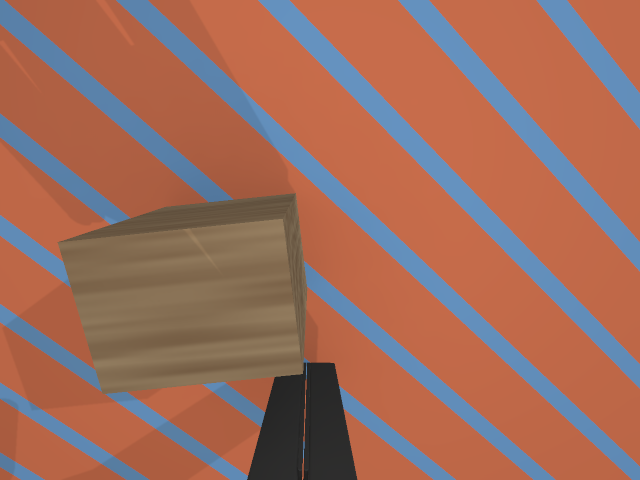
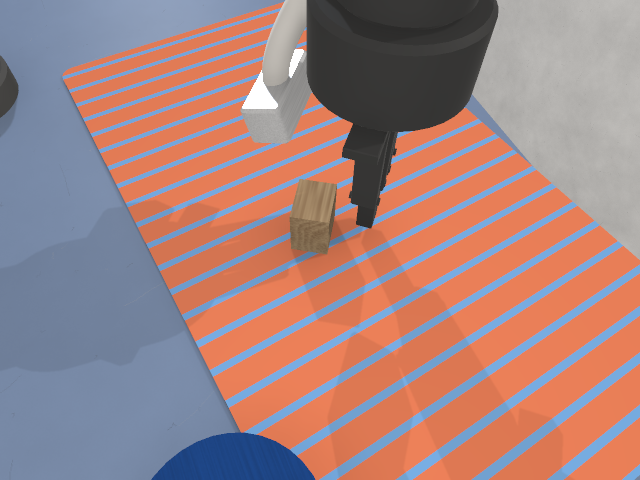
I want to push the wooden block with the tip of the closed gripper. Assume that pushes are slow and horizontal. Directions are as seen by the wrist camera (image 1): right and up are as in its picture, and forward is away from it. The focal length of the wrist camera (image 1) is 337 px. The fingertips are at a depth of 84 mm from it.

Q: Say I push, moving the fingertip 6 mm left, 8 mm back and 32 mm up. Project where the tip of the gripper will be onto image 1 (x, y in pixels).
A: (276, 252)

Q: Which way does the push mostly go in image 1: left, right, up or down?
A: up

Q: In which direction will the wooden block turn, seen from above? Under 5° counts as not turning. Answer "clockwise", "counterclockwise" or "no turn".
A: counterclockwise
